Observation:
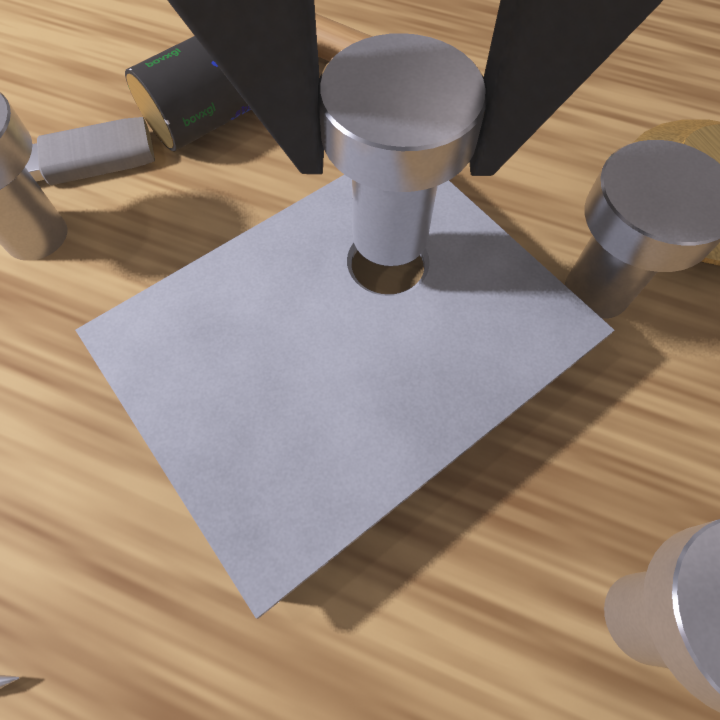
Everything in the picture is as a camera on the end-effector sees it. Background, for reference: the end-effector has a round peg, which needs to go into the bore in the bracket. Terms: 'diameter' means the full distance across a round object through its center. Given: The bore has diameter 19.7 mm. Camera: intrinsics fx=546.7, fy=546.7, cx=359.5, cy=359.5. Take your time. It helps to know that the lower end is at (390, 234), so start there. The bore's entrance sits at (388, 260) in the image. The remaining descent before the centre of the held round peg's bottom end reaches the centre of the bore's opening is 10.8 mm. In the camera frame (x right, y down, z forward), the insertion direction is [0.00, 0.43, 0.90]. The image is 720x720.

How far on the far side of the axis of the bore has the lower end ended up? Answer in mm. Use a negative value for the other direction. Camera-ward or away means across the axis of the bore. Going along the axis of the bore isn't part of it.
+0.1
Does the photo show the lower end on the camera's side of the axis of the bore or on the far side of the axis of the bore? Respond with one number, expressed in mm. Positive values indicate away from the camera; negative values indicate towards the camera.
+0.1
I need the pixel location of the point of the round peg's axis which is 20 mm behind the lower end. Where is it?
(395, 175)
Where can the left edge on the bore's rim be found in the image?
(351, 257)
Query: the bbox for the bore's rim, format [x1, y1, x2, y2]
[351, 231, 424, 292]
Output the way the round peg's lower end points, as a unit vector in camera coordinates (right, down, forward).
[0.00, 0.43, 0.90]
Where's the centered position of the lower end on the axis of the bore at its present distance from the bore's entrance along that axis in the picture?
(390, 235)
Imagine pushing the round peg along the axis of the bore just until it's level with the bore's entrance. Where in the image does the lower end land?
(388, 260)
